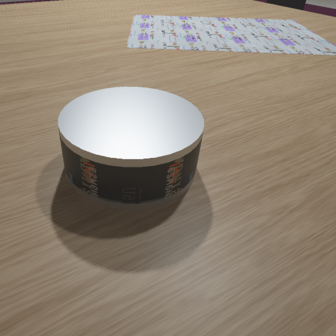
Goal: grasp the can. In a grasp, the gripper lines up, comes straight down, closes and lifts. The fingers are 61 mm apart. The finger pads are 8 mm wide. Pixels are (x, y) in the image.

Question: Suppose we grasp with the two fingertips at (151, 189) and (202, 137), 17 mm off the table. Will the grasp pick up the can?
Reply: No
